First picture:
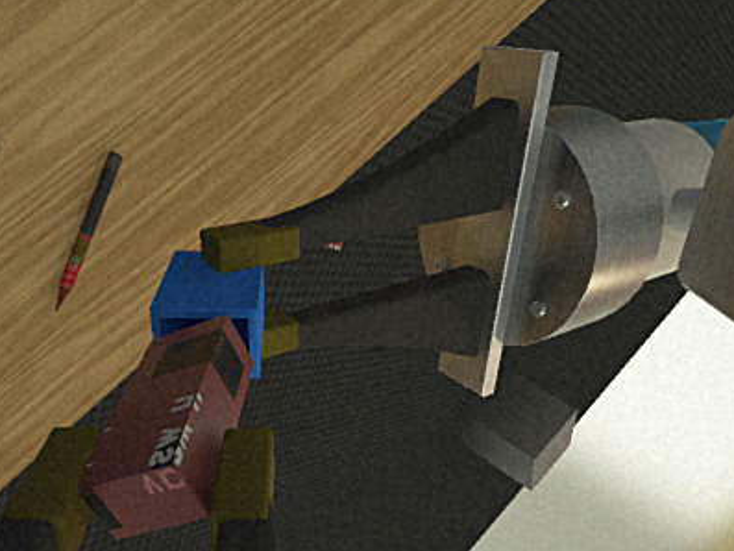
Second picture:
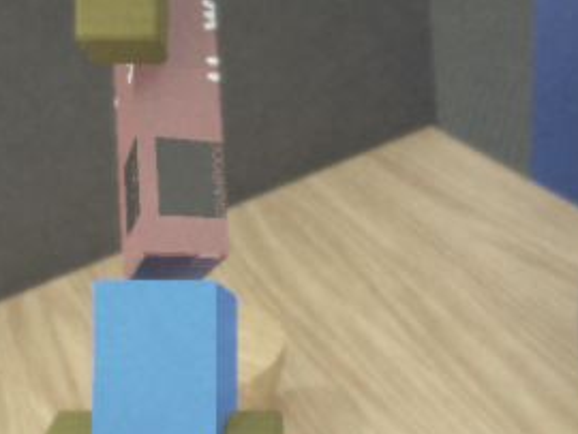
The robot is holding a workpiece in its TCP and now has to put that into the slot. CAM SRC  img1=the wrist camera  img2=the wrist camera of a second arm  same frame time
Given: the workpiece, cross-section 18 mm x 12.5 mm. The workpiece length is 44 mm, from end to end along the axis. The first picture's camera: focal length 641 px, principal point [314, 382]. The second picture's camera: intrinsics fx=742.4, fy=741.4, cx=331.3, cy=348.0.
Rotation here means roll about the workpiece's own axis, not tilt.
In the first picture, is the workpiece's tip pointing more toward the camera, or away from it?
away
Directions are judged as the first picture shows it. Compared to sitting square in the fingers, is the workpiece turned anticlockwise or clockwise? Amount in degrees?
anticlockwise, 23 degrees
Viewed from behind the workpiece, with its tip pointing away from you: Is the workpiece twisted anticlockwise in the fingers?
yes
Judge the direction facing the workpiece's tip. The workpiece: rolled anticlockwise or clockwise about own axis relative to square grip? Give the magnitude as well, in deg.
clockwise, 23 degrees
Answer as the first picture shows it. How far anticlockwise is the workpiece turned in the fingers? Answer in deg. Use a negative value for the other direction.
+23
